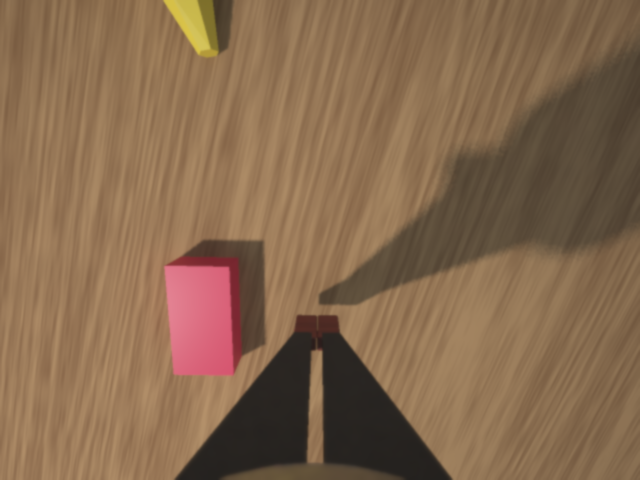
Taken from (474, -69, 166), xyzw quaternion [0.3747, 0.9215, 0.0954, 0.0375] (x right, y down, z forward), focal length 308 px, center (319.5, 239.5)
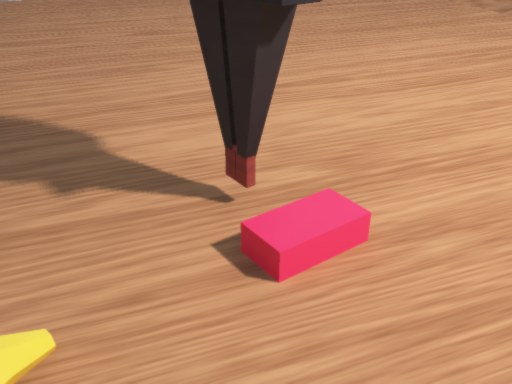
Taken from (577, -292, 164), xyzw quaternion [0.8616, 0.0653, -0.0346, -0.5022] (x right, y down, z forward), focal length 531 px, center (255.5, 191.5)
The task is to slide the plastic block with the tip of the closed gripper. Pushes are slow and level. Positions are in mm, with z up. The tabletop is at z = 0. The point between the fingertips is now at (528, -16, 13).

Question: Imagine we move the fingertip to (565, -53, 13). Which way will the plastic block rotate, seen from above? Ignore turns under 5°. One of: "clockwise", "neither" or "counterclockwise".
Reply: neither

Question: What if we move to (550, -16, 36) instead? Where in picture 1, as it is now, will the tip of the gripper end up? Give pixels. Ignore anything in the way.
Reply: (283, 373)
